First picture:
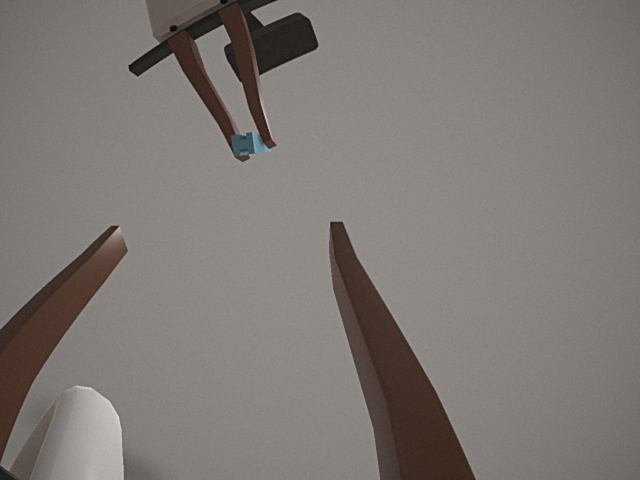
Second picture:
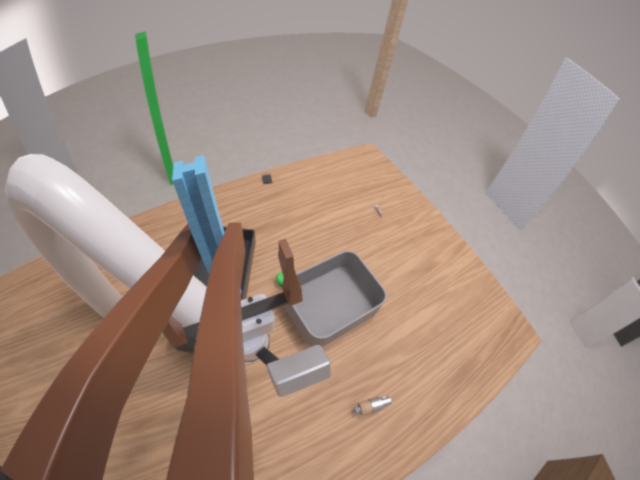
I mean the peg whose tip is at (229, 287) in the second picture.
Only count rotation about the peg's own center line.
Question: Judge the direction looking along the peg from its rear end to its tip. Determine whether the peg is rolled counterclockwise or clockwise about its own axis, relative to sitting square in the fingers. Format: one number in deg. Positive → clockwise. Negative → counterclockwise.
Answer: -17
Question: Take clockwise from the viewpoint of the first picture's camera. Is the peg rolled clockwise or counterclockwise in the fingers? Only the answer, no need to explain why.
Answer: Clockwise
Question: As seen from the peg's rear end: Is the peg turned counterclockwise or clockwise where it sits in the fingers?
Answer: Counterclockwise
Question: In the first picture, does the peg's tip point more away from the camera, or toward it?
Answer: Toward
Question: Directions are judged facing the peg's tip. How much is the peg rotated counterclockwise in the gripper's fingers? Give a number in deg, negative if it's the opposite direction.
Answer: -17
